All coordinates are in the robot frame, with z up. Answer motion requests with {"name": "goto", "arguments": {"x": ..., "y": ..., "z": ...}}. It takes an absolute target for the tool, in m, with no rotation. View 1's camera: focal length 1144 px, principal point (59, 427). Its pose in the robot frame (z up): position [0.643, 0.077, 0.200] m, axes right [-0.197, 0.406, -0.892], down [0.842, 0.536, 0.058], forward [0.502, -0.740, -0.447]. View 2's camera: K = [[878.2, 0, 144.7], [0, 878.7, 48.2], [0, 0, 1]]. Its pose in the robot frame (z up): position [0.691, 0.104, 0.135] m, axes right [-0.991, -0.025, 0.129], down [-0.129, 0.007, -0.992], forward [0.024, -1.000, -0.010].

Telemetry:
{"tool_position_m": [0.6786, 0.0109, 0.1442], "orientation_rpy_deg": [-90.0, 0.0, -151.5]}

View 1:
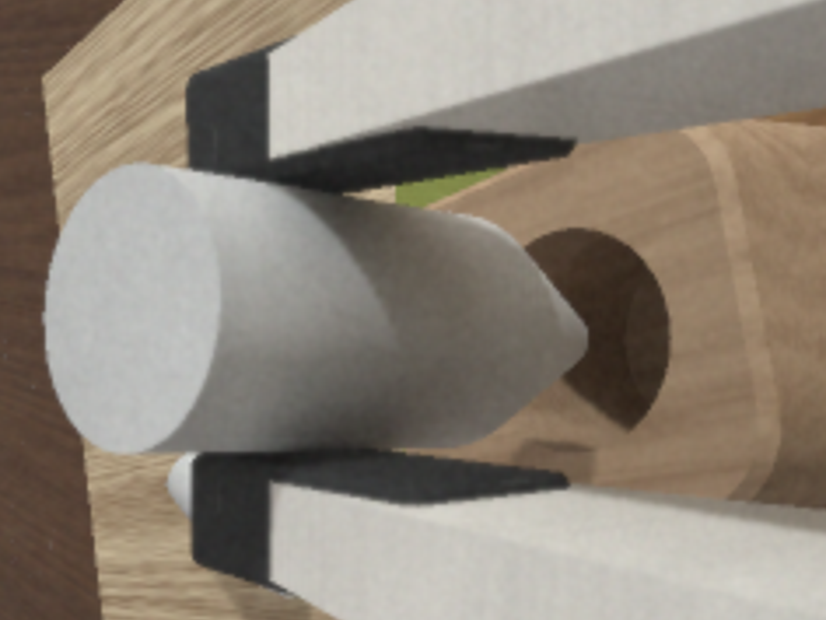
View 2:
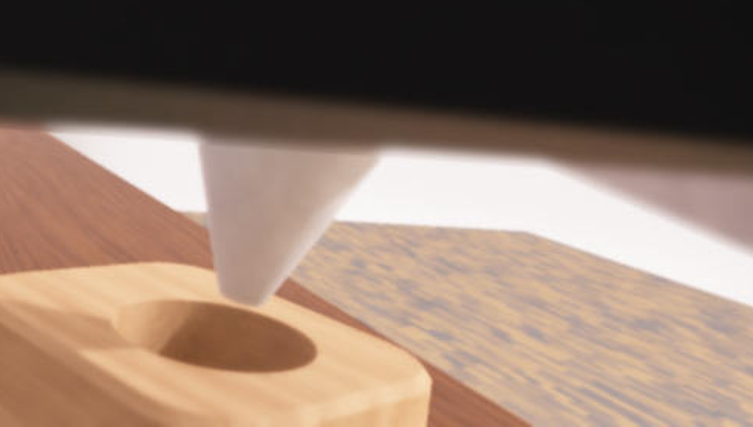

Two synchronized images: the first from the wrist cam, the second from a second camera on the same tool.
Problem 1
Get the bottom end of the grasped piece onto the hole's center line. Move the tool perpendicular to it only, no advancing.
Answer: {"name": "goto", "arguments": {"x": 0.6806, "y": 0.0076, "z": 0.1442}}
